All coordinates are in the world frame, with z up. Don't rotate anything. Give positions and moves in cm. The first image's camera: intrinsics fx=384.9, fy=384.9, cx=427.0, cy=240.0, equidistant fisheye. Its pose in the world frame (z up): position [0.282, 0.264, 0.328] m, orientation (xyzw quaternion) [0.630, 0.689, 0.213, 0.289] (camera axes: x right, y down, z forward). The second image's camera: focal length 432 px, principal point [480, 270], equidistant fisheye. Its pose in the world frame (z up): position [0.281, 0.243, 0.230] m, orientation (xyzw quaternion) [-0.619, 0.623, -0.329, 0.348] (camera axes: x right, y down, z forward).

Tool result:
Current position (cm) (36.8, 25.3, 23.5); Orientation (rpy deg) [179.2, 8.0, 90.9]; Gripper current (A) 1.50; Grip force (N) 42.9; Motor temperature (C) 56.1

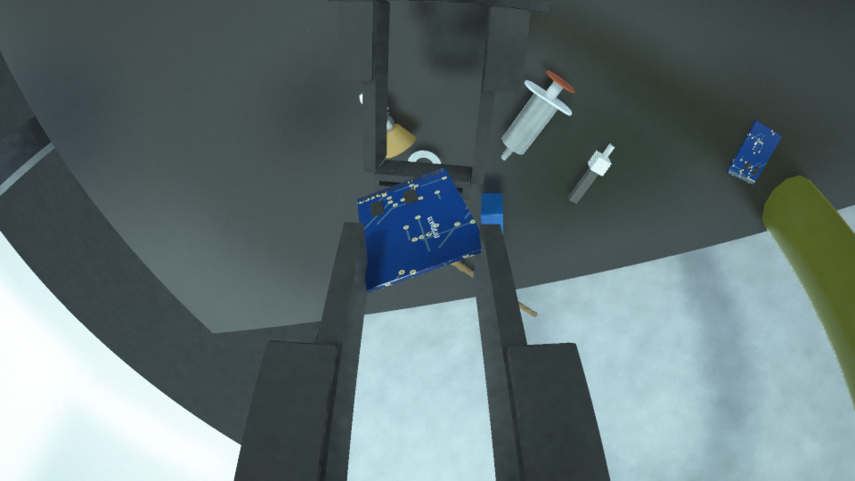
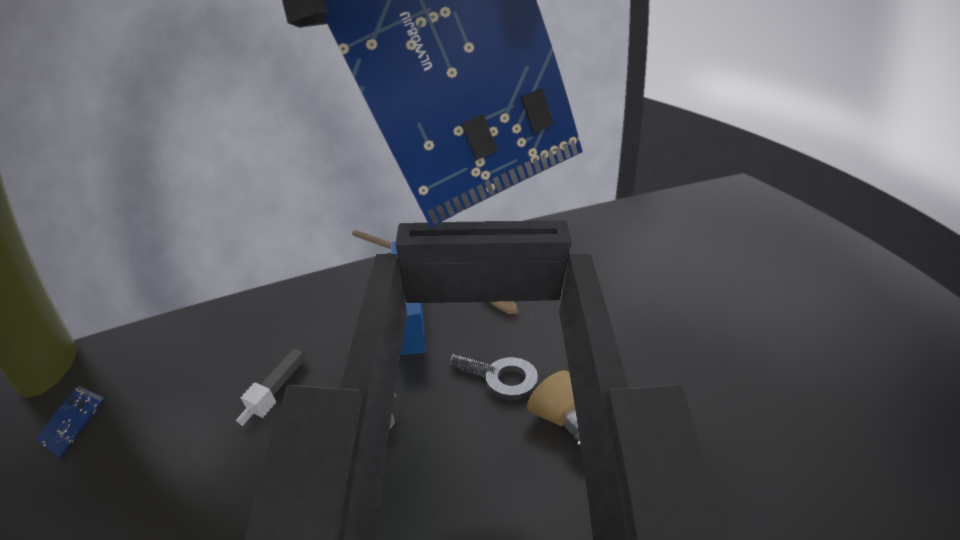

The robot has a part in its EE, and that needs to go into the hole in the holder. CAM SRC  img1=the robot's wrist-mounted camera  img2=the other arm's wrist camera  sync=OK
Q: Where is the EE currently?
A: (36.8, 25.3, 23.5)
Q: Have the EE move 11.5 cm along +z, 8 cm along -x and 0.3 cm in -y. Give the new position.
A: (28.8, 25.0, 35.0)
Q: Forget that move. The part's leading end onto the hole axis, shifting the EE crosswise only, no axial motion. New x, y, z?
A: (37.6, 25.8, 23.7)
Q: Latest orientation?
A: [179.2, 8.0, 90.9]
